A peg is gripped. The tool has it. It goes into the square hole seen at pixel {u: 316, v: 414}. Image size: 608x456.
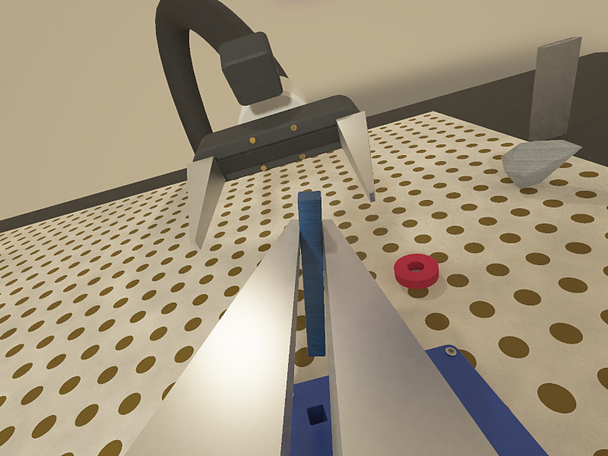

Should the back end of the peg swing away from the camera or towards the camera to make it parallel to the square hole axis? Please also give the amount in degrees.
Away, 1°

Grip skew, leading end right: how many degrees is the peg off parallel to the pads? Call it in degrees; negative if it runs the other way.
2

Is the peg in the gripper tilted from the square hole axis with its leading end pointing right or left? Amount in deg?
0°

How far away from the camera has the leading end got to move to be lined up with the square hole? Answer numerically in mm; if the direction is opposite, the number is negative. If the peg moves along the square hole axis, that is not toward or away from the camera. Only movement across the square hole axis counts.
-8.7

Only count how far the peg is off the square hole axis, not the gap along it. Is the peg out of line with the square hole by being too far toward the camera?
No

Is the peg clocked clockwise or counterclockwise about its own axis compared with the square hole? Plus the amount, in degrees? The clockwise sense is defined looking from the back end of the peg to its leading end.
Clockwise, 14°

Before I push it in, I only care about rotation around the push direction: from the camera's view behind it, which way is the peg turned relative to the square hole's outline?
Clockwise

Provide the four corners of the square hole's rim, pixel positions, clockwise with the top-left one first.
[306, 408], [322, 404], [327, 420], [310, 425]

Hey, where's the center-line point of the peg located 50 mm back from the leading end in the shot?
[311, 246]

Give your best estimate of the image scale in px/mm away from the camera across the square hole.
2.3

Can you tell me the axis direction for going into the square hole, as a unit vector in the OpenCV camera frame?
[0.05, 0.89, 0.45]

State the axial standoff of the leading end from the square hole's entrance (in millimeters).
29.6 mm

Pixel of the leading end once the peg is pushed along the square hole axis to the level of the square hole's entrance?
[319, 395]

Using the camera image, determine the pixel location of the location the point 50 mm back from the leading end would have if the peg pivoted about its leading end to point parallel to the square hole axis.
[311, 244]

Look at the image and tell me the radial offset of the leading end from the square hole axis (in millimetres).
8.8 mm
